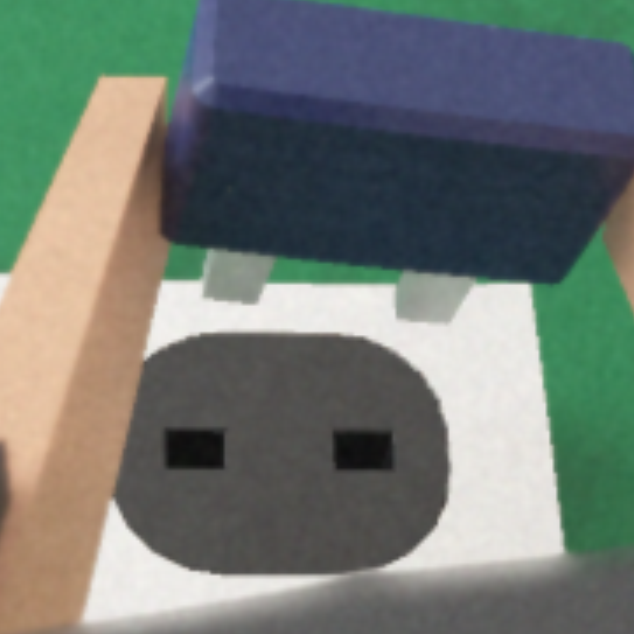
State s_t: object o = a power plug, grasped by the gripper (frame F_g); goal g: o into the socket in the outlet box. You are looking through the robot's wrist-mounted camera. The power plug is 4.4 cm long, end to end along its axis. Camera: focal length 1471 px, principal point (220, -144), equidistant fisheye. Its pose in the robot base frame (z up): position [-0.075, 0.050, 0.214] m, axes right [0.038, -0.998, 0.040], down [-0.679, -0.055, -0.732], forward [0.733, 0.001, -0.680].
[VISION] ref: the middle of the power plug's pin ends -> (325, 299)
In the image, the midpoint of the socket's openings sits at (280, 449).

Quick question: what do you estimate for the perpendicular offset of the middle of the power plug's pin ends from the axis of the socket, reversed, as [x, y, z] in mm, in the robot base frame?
[-3.6, 2.5, 0.0]

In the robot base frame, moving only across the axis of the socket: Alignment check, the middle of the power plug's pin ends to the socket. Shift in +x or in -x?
-x

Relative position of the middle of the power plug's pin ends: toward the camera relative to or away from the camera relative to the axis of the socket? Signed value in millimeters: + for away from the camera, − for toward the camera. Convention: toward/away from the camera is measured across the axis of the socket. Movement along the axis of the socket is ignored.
4

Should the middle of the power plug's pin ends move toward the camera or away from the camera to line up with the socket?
toward

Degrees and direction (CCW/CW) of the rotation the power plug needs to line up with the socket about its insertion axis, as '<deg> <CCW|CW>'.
2 CCW

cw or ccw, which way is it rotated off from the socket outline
cw

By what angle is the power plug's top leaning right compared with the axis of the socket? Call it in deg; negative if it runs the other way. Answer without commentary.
7

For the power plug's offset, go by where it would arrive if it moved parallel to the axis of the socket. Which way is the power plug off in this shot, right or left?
It's off to the right.

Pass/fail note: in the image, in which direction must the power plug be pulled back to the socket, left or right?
Left
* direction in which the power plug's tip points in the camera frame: [-0.17, 0.71, 0.68]
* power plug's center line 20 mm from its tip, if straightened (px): (345, 202)
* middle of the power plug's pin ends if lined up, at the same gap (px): (303, 326)
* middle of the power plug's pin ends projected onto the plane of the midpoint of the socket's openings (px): (300, 426)
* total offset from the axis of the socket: 4 mm
